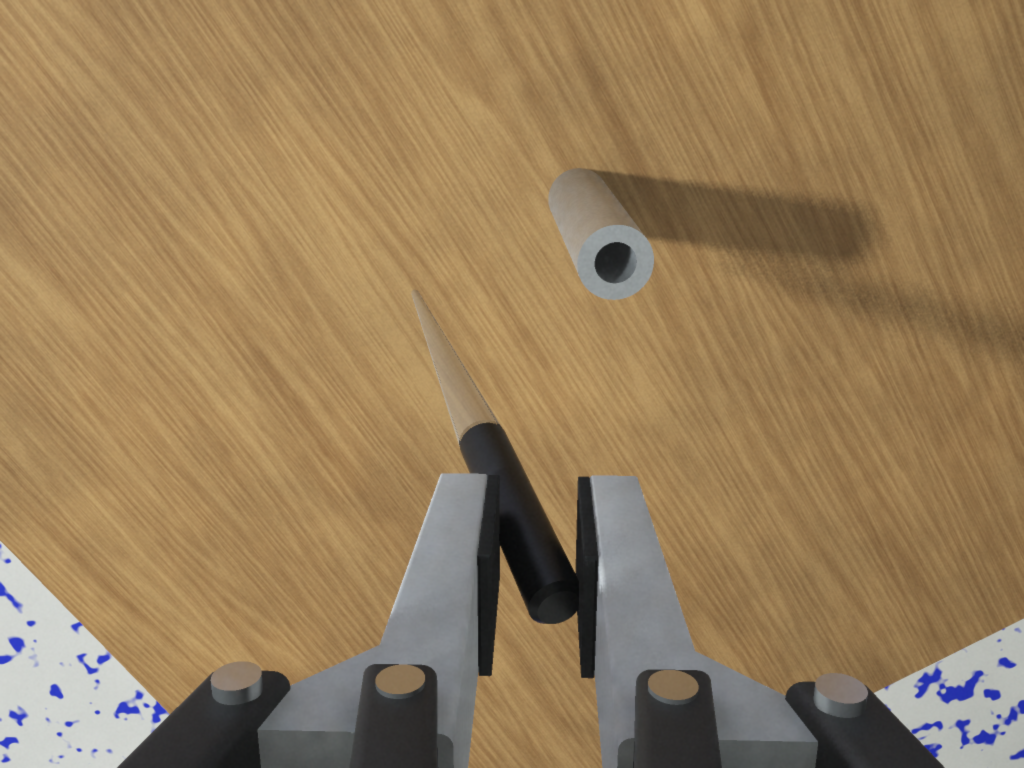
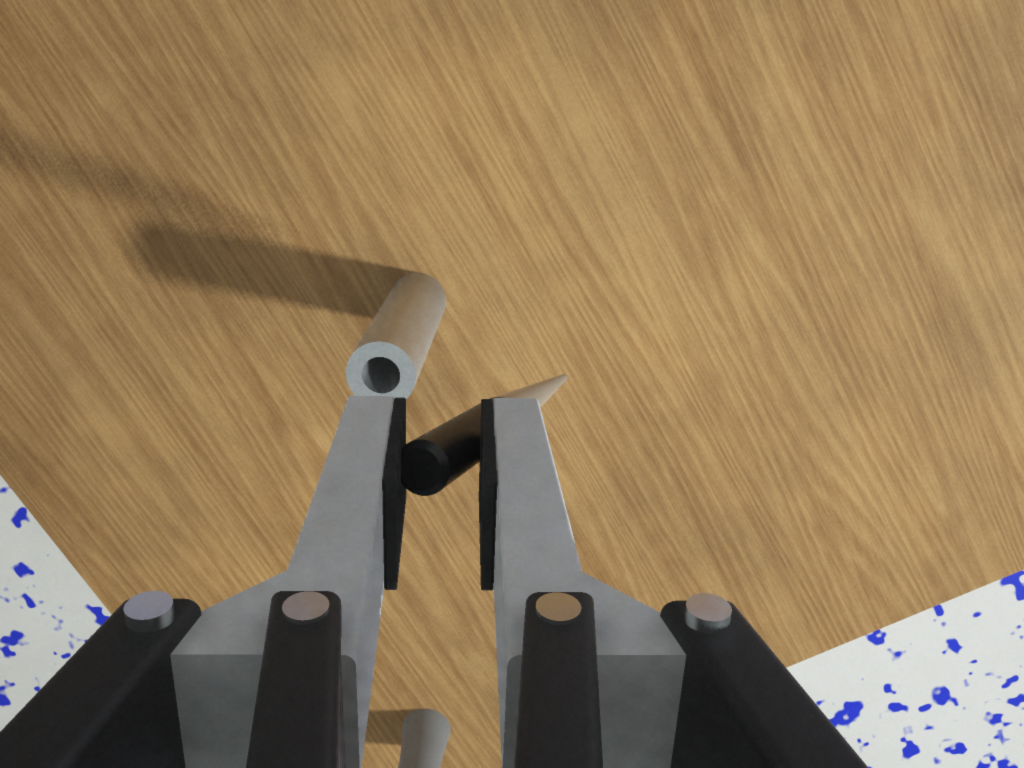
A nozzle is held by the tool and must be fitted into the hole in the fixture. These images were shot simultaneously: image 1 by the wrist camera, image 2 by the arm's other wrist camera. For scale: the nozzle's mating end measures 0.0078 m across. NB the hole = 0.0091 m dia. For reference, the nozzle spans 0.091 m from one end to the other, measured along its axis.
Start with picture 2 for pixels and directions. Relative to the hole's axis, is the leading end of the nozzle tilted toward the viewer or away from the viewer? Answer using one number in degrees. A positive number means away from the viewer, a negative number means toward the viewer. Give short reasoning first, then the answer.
Leading end at (564, 377)
50 mm back along its center line: (503, 416)
If it were straight, that would be at (565, 473)
The difference has a component of 35.5 px toward the viewer
At about 5.16 px/mm, that's 35.5 / 5.16 = 6.9 mm
Its back end leans asin(6.9 / 50) = 8° that way, so its leading end points away from the viewer
=> 8
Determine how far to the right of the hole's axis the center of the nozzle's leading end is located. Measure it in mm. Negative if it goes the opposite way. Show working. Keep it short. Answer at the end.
Leading end at (564, 377), hole at (380, 375)
Gap along the axis ≈ 6.2 mm
Pushed straight in, it lands at (564, 367)
Its miss has a component of 176.4 px to the right
Scale that way ≈ 4.29 px/mm
Offset = 176.4 / 4.29 = 41.1 mm
=> 41.1
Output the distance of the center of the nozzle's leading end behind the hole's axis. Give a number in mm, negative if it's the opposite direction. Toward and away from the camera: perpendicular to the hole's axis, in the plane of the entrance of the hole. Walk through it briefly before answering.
Picture 2: leading end at (564, 377), hole at (380, 375)
Picture 1: leading end at (415, 293), hole at (615, 262)
Let g be the gap along the axis, d the offset away from picture 2's camera, and s the offset to the right in picture 2
s ≈ 41.1 mm
In picture 2 it looks -17.8 mm out along the axis: 0.38 g + 0.9 d - 0.21 s = -17.8
In picture 1 it looks -15.8 mm out along the axis: 0.31 g - 0.7 d - 0.65 s = -15.8
Solving: g = 6.2 mm, d = -12.8 mm
=> -12.8
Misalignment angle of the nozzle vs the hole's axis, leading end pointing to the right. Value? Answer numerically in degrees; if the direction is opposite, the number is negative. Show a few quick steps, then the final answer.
Leading end at (564, 377)
50 mm back along its center line: (503, 416)
If it were straight, that would be at (565, 473)
The difference has a component of 74.5 px to the left
At about 5.61 px/mm, that's 74.5 / 5.61 = 13.3 mm
Its back end leans asin(13.3 / 50) = 15° that way, so its leading end points to the right
=> 15
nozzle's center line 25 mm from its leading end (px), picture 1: (443, 354)
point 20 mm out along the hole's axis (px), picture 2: (365, 406)
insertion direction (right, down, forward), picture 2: [0.05, -0.35, 0.94]
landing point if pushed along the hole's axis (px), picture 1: (415, 284)
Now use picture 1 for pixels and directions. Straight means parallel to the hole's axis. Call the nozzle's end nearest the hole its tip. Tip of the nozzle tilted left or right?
Left
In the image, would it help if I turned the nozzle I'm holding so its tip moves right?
Yes
